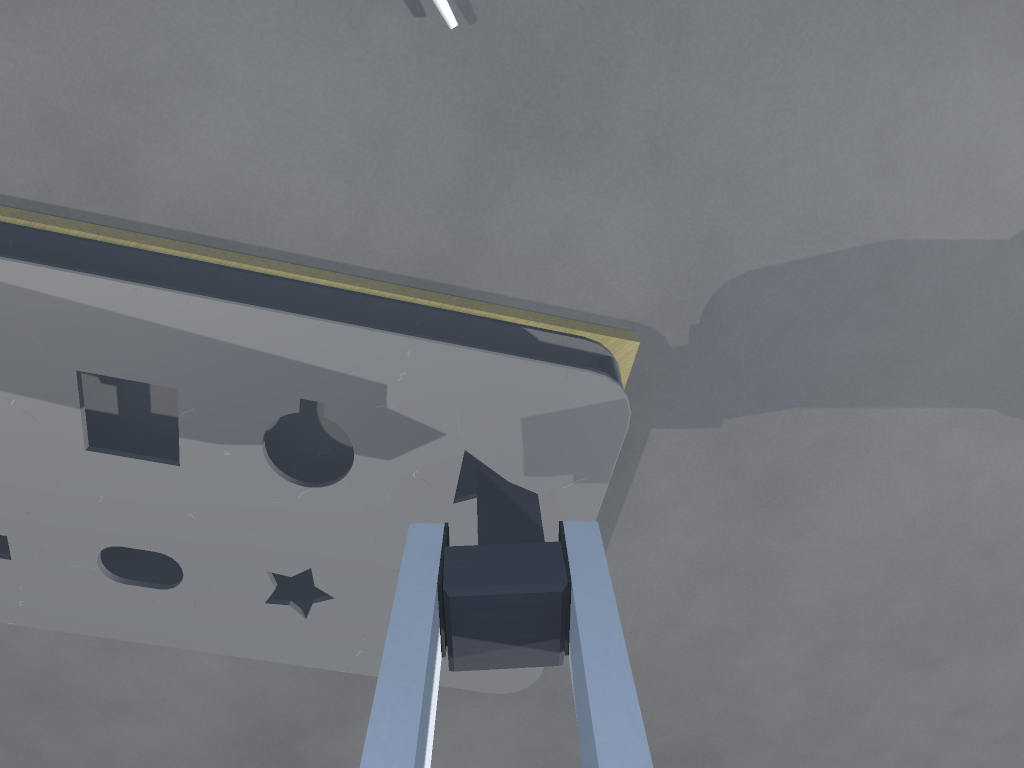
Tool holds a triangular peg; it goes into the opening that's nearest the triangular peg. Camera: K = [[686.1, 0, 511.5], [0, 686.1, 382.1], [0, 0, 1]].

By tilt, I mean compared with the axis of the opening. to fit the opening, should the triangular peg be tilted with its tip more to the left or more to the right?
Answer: right

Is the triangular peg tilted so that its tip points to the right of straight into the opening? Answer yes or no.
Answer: no

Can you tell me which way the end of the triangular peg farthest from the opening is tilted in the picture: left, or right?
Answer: Right

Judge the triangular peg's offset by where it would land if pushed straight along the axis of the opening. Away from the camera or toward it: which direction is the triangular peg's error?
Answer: Toward the camera.

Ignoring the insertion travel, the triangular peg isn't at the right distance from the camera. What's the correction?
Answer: Move it farther from the camera.

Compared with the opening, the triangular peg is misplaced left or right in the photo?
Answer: Right

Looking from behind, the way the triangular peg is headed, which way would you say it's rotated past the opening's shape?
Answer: Counterclockwise.
